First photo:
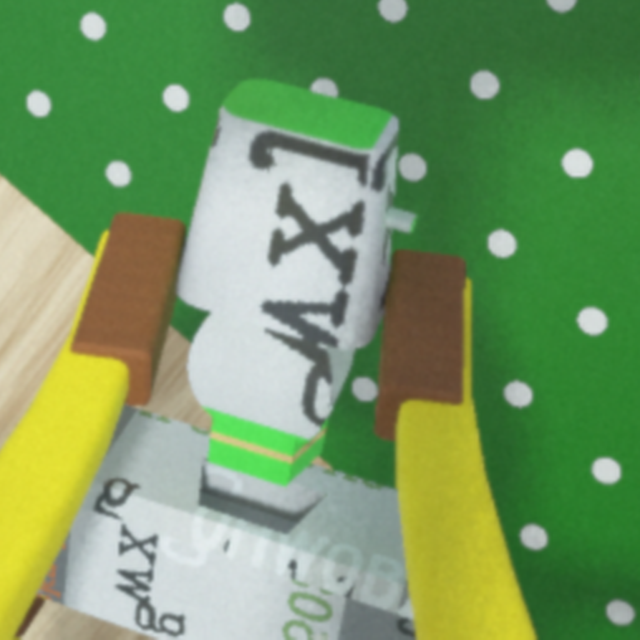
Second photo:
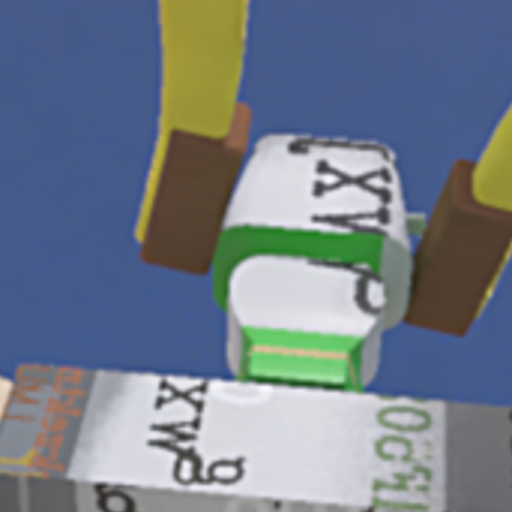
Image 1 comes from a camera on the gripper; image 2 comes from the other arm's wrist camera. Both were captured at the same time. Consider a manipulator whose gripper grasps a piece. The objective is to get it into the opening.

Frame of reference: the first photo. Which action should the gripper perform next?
It's lined up and straight, so push it straight in.
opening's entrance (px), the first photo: [253, 496]
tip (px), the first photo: [256, 457]
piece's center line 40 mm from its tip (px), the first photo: [301, 172]
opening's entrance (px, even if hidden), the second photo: [295, 438]
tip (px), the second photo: [295, 403]
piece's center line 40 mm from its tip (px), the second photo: [319, 205]
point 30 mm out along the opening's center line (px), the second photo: [315, 275]
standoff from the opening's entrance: 6 mm
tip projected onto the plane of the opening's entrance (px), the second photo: [290, 438]
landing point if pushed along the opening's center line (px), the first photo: [250, 494]
